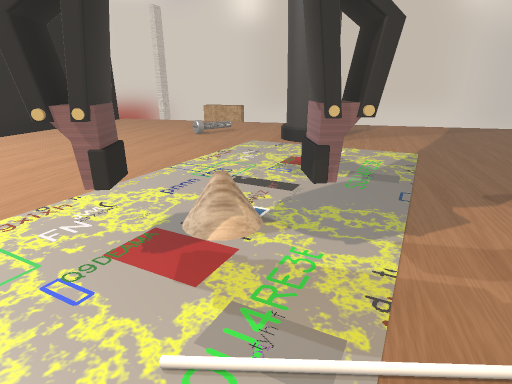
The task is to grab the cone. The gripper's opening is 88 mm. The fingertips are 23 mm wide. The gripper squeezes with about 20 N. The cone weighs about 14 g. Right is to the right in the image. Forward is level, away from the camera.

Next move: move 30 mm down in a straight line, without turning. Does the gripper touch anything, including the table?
No.
